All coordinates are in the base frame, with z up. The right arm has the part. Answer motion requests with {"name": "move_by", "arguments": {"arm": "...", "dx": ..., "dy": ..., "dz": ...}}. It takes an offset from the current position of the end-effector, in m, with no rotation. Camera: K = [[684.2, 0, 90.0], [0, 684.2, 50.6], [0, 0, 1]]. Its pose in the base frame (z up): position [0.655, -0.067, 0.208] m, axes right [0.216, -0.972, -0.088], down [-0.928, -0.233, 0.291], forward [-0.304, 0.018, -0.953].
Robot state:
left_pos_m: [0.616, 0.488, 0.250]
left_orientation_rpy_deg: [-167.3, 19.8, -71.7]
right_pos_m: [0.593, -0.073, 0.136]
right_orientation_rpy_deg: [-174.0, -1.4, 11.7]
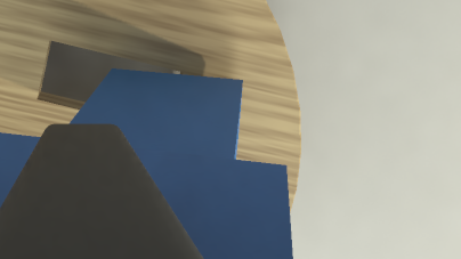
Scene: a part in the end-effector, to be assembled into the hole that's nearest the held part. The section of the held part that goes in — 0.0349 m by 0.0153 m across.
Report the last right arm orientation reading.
[-174.0, -1.4, 11.7]
